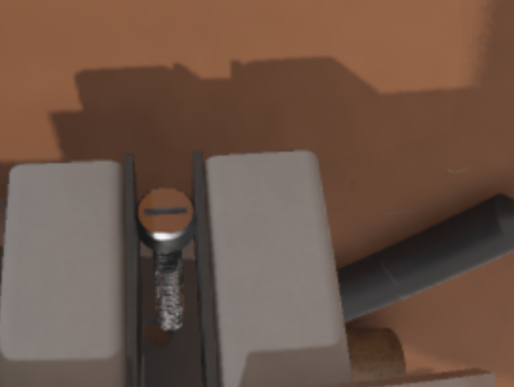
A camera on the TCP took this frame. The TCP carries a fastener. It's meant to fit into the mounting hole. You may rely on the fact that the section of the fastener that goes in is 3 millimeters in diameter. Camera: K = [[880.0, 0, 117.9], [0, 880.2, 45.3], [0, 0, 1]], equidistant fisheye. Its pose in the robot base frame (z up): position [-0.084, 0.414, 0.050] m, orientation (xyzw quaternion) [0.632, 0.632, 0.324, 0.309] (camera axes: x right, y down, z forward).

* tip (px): [170, 320]
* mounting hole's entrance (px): [158, 333]
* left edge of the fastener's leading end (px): [157, 320]
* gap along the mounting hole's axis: 4.8 mm
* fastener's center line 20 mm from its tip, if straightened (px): [225, 252]
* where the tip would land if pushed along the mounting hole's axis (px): [159, 332]
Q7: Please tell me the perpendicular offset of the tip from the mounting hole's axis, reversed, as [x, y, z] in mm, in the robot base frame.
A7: [0.0, -0.1, 0.1]
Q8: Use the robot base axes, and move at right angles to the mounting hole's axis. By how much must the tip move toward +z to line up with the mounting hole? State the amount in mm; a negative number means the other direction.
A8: 0.1
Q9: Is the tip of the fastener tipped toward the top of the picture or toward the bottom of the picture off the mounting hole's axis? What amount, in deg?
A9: down, 5.7 deg
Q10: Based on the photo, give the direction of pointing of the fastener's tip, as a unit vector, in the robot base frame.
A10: [0.99, 0.07, 0.11]
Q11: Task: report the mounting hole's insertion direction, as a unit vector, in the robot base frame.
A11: [0.98, -0.20, 0.00]
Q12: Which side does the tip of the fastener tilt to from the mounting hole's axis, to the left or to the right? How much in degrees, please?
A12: right, 16.1 deg
